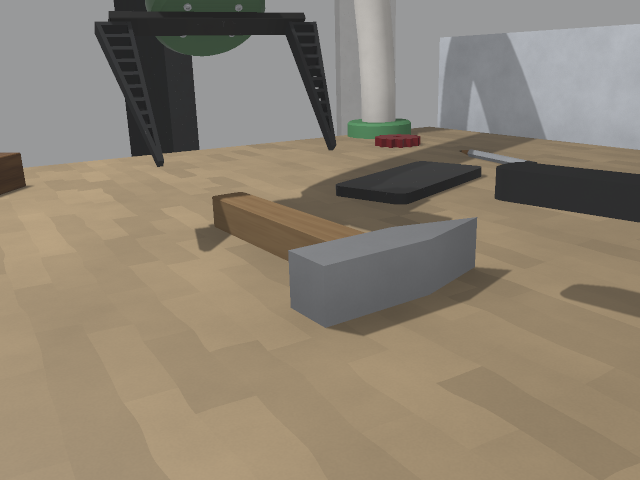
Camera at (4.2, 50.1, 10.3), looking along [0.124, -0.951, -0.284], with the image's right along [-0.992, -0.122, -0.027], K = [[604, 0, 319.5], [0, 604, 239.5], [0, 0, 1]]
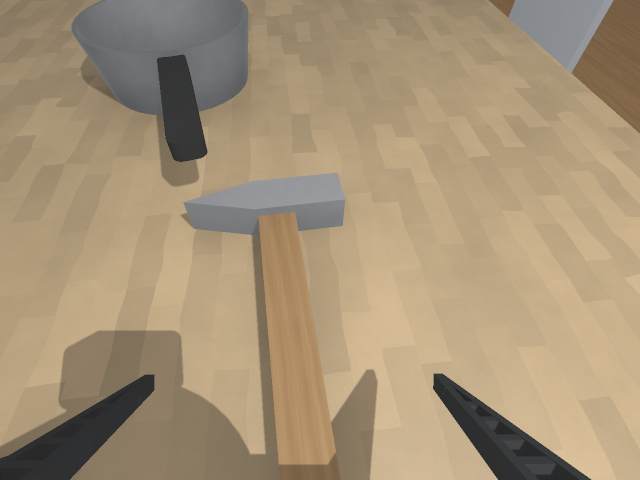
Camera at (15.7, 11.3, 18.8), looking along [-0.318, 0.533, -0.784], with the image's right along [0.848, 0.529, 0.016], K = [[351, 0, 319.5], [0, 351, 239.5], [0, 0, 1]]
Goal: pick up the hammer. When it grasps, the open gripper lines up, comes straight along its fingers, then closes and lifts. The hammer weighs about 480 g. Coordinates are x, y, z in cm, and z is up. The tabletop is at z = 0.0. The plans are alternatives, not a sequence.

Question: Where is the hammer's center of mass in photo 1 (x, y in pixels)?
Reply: (372, 263)

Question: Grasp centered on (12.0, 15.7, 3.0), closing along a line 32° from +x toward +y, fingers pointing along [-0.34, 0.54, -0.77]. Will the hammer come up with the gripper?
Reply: No

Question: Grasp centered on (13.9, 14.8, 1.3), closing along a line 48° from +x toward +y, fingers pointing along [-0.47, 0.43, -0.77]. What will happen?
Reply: It swings in the fingers, since they grip too far from its center of mass.
